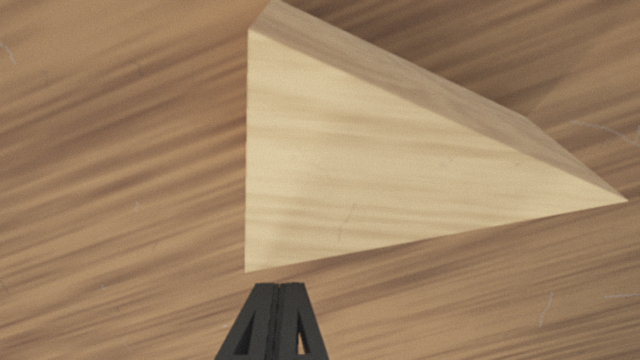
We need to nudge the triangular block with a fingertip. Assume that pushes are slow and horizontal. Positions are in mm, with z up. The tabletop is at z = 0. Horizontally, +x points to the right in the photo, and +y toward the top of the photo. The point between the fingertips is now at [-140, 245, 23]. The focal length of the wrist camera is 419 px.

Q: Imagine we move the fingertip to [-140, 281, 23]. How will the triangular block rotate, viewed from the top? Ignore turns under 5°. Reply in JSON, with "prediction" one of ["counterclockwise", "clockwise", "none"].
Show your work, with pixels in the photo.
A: The push goes from [280, 293] to [272, 168].
In the photo, it goes mostly up.
The center of mass is at [365, 133]. Projected to the push's height, it's at [366, 137].
The push's line passes left of the center of mass.
Pushing up, left of the center of mass, turns it clockwise.
Answer: {"prediction": "clockwise"}

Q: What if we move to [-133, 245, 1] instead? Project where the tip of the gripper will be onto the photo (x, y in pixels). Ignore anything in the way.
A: [309, 241]

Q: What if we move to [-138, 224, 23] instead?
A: [289, 348]
